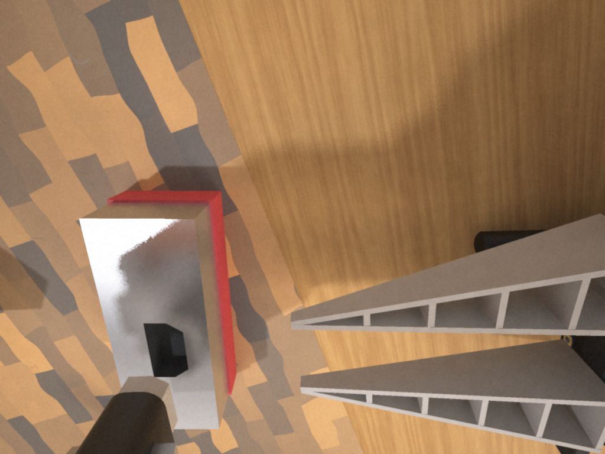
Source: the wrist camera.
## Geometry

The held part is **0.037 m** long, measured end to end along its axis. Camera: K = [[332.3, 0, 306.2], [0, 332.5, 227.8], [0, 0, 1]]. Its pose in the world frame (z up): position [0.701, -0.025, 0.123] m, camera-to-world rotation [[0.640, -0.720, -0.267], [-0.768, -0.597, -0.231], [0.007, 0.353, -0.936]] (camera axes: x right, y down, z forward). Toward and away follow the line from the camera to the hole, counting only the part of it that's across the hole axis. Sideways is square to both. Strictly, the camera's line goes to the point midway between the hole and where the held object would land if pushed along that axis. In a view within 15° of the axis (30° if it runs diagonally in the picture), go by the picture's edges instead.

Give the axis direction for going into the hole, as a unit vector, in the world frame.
[0.00, 0.00, -1.00]
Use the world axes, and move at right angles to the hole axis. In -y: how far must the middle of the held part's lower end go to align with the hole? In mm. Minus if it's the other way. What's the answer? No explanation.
-6.1
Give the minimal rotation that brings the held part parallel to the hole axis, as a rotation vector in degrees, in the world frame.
[0, 0, 0]
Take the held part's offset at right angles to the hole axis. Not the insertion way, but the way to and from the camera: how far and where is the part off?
10.0 mm too far from the camera
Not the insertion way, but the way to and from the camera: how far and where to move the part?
10.0 mm closer to the camera
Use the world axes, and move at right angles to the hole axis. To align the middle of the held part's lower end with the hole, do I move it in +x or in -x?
+x
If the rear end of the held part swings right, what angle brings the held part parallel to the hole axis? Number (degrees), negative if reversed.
0
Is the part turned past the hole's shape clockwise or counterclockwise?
counterclockwise
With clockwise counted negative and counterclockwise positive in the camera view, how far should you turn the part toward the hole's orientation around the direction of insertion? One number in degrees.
-2°
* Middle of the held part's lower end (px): (155, 402)
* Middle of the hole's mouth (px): (167, 351)
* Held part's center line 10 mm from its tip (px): (141, 430)
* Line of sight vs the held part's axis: 52 degrees
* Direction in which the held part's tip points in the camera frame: [-0.01, -0.35, 0.94]
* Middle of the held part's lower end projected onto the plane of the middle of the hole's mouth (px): (168, 375)
